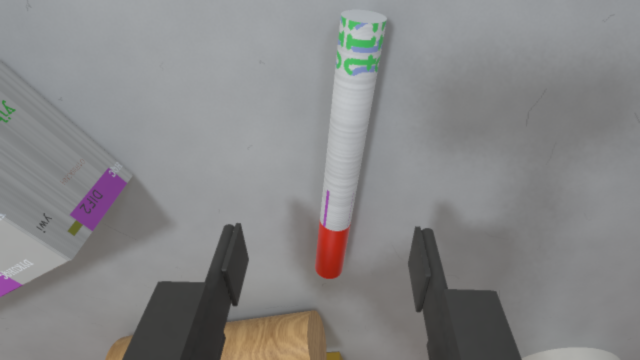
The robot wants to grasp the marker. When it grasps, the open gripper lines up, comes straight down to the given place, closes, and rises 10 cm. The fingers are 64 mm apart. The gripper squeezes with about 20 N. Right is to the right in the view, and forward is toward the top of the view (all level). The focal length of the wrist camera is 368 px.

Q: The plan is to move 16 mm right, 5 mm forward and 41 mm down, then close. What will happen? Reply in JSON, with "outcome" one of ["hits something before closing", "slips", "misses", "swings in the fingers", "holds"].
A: {"outcome": "holds"}

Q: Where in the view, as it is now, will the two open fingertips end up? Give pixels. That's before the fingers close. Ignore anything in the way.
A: [296, 169] and [435, 171]
